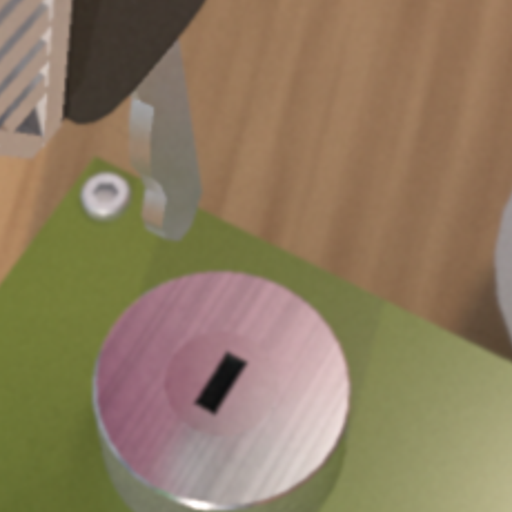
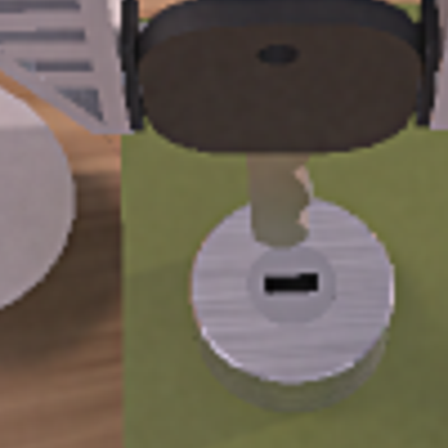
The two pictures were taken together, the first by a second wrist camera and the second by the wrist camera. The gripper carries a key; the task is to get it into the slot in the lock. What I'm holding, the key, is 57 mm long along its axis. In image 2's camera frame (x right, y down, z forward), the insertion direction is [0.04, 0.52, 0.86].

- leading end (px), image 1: (175, 227)
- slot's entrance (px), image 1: (221, 383)
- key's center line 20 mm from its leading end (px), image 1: (155, 114)
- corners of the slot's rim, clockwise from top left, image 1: (226, 350), (248, 362), (215, 416), (192, 403)
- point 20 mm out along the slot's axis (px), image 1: (218, 303)
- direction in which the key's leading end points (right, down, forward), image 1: [0.15, 0.66, 0.74]
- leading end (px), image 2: (282, 238)
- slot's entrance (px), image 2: (291, 284)
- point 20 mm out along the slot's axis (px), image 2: (292, 223)
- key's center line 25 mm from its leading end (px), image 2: (280, 157)
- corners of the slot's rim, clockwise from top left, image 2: (264, 276), (317, 273), (319, 291), (265, 295)
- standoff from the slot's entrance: 28 mm
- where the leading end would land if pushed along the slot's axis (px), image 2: (282, 323)
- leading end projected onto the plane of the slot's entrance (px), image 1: (183, 346)

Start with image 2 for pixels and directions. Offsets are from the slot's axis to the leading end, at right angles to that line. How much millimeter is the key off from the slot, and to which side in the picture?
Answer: 1 mm to the left

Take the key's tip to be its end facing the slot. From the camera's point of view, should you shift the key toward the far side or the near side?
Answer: The far side

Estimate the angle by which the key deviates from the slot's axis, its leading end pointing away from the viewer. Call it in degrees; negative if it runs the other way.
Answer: 5

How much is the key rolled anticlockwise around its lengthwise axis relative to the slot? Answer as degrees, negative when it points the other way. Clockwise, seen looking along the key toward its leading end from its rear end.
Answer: -3

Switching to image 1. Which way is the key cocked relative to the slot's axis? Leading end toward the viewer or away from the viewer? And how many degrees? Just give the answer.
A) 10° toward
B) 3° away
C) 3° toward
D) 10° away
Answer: C

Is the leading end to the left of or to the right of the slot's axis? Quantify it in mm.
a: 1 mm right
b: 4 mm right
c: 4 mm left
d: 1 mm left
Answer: c

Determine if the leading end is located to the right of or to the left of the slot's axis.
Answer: left
